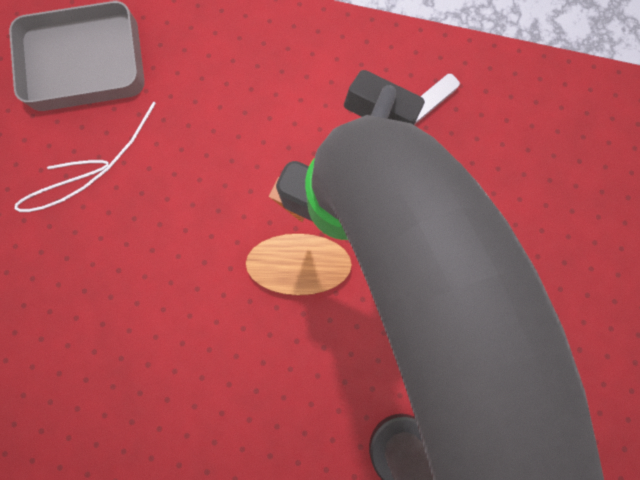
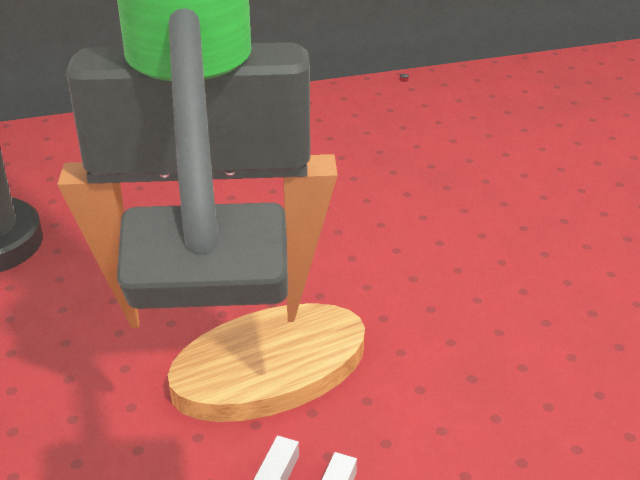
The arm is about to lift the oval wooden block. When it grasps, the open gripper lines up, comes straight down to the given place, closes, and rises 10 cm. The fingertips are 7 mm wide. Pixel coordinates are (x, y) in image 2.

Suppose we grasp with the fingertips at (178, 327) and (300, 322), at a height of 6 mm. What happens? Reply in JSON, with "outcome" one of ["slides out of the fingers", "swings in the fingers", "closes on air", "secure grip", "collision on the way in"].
{"outcome": "collision on the way in"}
